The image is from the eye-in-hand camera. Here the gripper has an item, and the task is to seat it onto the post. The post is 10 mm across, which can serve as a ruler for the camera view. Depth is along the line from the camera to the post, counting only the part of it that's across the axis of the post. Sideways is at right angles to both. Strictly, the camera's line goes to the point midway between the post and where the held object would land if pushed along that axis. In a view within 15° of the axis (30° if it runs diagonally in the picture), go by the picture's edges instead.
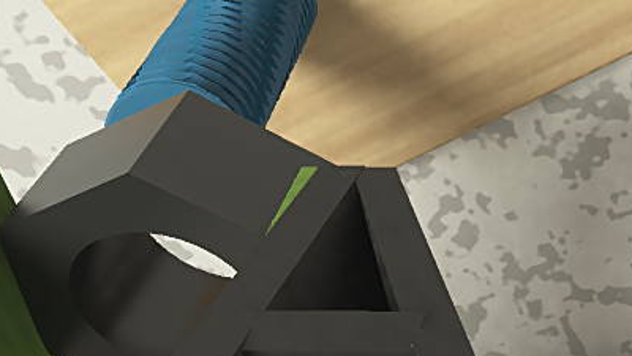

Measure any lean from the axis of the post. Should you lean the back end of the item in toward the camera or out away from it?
toward
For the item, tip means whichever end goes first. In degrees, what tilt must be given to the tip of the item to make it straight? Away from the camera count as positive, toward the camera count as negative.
+10°
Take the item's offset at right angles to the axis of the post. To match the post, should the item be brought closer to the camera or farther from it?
Farther
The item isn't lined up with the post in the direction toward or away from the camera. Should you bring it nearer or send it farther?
Farther
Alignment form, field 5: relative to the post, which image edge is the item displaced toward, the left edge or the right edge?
Right edge
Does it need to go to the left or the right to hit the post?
left
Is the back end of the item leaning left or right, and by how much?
Left, 3°
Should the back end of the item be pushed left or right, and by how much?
Right, 3°
